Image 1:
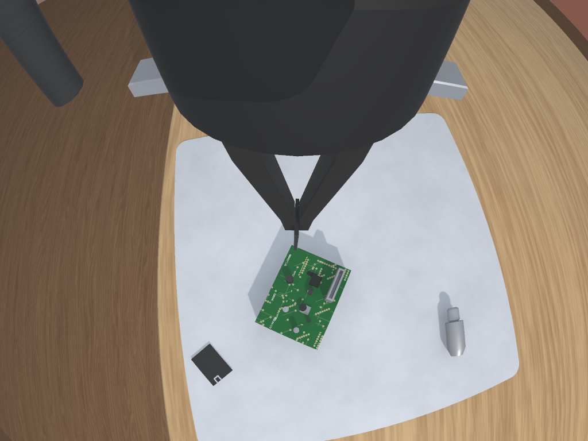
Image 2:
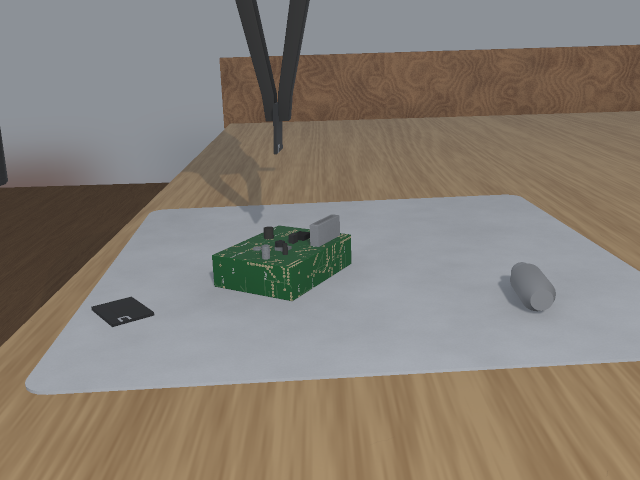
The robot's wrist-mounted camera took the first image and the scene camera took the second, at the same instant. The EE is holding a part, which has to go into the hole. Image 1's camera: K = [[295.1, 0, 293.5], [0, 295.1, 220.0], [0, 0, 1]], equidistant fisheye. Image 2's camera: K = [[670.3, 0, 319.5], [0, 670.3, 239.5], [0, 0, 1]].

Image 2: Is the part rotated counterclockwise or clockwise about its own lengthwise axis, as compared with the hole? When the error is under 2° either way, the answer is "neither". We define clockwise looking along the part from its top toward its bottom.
counterclockwise
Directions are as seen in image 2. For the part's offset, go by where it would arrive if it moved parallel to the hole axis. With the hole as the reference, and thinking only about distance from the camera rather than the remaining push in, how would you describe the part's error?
Further from the camera than the target
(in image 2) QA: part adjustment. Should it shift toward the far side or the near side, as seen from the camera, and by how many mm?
Near side, 34.4 mm
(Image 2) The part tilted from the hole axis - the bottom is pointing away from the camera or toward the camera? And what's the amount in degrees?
0°
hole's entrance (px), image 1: [336, 284]
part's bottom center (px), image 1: [295, 233]
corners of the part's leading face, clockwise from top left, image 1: [294, 217], [297, 217], [296, 250], [293, 250]
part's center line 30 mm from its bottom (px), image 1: [297, 217]
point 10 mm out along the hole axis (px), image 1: [337, 282]
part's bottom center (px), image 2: [278, 151]
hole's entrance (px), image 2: [324, 219]
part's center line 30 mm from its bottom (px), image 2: [277, 105]
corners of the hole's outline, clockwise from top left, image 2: [313, 224], [332, 214], [336, 215], [317, 224]
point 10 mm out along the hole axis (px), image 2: [324, 204]
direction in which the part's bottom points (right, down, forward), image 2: [0.00, 0.96, 0.28]
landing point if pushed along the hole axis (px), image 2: [281, 208]
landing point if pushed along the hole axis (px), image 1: [295, 248]
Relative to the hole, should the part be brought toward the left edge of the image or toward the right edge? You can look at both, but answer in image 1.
It should be brought toward the right edge.
